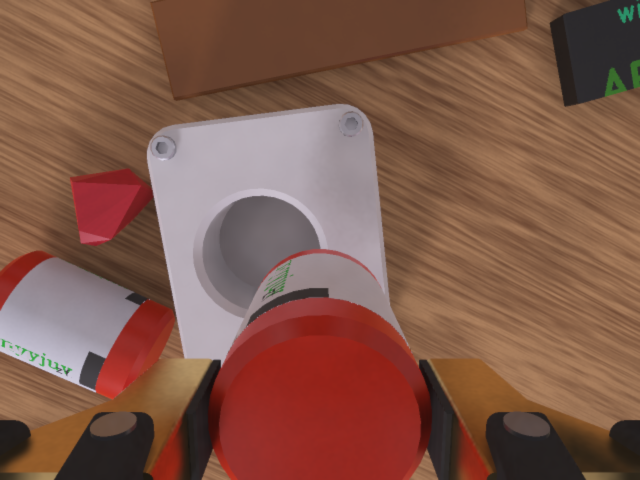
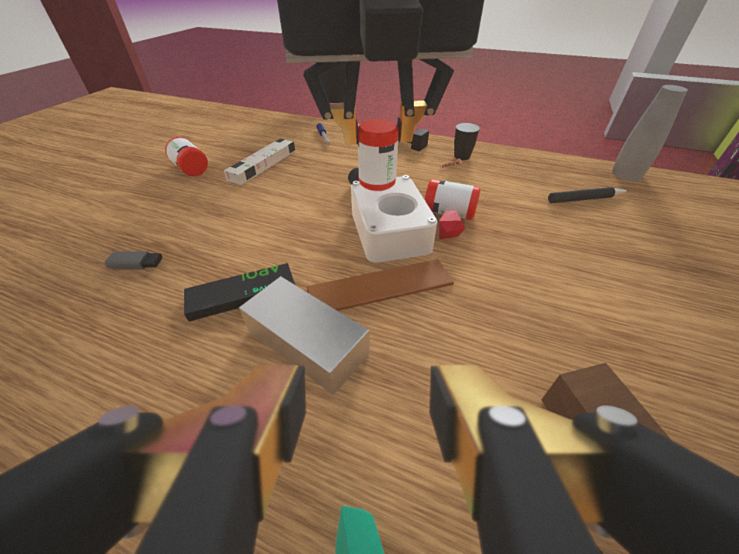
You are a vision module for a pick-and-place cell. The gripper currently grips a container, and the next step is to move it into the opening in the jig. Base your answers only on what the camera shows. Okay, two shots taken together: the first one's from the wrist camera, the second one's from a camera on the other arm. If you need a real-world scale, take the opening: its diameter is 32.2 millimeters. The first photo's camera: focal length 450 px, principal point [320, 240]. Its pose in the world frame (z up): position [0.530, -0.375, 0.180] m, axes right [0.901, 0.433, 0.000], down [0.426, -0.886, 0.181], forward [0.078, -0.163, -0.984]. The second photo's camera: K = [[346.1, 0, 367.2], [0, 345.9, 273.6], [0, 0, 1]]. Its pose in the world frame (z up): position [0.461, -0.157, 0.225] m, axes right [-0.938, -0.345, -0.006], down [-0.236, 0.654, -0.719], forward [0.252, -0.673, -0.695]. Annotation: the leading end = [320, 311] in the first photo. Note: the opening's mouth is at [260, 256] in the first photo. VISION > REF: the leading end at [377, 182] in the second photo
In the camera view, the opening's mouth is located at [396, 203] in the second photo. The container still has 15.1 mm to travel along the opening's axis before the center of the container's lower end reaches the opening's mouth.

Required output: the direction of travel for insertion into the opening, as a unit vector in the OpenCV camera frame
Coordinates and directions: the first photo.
[0.00, -0.18, 0.98]
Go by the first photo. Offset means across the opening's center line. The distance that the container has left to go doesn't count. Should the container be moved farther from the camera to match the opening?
No
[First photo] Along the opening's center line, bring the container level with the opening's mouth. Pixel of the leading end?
[320, 292]
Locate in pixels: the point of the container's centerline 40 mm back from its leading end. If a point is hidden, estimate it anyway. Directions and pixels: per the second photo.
[378, 135]
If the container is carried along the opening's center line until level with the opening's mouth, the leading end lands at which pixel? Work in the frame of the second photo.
[377, 198]
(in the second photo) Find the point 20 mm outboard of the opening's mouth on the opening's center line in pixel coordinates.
[398, 182]
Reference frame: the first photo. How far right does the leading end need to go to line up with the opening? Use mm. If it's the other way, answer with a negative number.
-17.8
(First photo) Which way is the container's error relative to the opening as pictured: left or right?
Right
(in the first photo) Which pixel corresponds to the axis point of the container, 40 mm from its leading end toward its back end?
[320, 400]
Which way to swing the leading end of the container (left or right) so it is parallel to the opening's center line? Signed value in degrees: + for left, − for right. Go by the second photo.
0.0
